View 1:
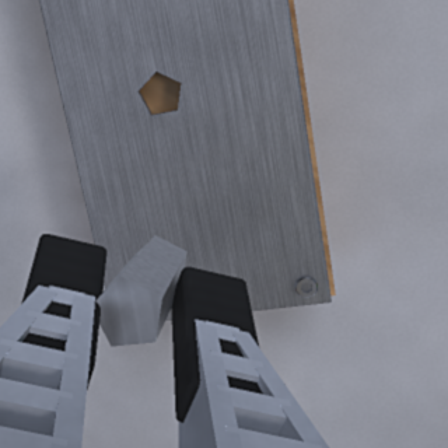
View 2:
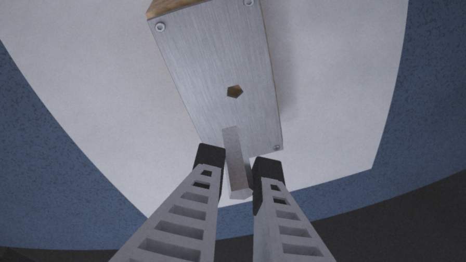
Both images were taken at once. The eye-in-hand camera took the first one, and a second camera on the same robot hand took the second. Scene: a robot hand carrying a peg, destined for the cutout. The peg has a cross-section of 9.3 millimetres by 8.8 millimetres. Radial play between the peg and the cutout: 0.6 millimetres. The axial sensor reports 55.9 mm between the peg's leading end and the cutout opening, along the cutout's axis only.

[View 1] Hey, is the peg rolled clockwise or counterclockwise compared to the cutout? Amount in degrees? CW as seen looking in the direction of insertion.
0°
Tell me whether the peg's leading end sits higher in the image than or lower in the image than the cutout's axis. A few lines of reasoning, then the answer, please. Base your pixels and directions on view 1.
Tip at (160, 264), cutout at (160, 94)
Gap along the axis ≈ 55.9 mm
Pushed straight in, it lands at (191, 184)
Its miss has a component of 88.8 px down in the image
Scale that way ≈ 4.09 px/mm
Offset = 88.8 / 4.09 = 21.7 mm
Final answer: lower
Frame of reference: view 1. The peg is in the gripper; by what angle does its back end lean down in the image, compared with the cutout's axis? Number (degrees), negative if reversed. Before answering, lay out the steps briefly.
Tip at (160, 264)
20 mm back along its center line: (136, 300)
If it were straight, that would be at (140, 316)
The difference has a component of 15.7 px up in the image
At about 6.91 px/mm, that's 15.7 / 6.91 = 2.3 mm
Its back end leans asin(2.3 / 20) = 7° that way, so its tip points down in the image
Final answer: -7
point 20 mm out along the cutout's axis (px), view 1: (147, 104)
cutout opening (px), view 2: (234, 91)
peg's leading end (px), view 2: (231, 133)
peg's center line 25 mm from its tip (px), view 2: (241, 192)
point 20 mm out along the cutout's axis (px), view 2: (239, 113)
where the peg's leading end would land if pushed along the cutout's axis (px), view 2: (219, 61)
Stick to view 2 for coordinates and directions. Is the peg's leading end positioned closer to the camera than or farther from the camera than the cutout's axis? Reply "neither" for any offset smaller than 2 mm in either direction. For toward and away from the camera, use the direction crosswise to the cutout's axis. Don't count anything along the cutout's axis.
closer
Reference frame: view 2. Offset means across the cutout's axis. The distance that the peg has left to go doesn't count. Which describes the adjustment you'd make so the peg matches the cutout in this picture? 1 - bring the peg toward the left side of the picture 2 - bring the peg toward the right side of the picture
2
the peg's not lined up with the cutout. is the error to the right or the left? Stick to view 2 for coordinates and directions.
to the left
